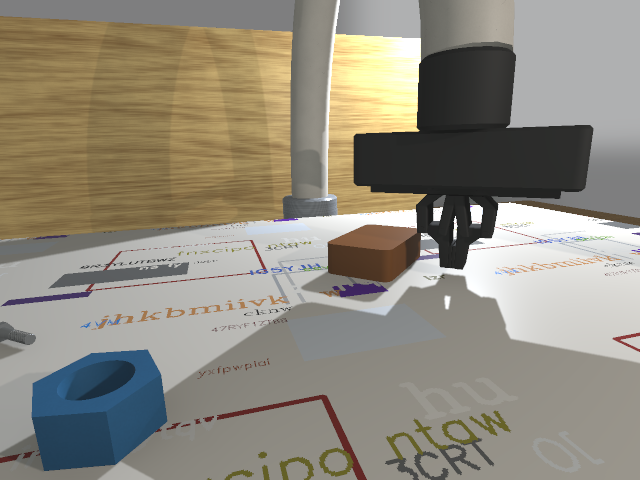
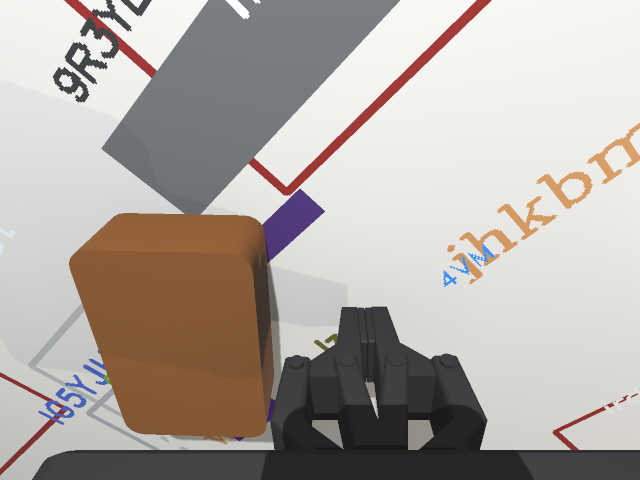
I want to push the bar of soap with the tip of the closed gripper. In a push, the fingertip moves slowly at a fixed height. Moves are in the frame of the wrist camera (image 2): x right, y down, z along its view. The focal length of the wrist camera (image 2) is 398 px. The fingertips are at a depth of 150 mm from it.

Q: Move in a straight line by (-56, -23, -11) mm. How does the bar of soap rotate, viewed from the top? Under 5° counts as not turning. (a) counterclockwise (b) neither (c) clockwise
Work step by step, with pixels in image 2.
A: The push goes from (363, 327) to (206, 268).
In image 2, it goes mostly left.
The center of mass is at (191, 332). Projected to the push's height, it's at (195, 323).
The push's line passes above the center of mass.
Pushing left, above the center of mass, turns it counterclockwise.
Answer: a

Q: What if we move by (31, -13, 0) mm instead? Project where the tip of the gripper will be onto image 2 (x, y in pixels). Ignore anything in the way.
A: (445, 294)

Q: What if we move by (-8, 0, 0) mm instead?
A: (342, 327)

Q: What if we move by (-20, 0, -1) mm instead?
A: (311, 327)
